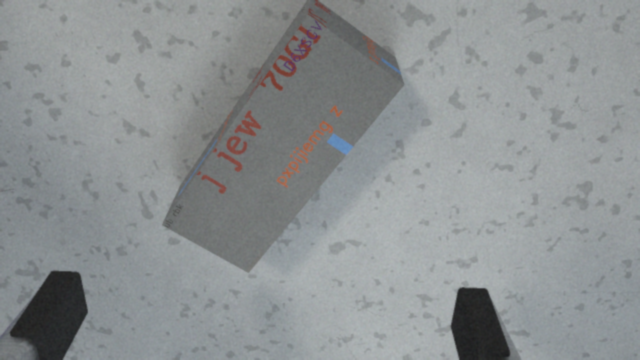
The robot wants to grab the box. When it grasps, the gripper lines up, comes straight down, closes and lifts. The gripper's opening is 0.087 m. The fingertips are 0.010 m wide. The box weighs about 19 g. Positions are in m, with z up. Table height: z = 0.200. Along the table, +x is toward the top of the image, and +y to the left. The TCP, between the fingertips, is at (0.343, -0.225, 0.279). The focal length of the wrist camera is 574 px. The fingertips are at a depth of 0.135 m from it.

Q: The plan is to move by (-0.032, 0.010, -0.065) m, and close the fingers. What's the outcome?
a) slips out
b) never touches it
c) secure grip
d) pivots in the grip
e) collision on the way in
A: a
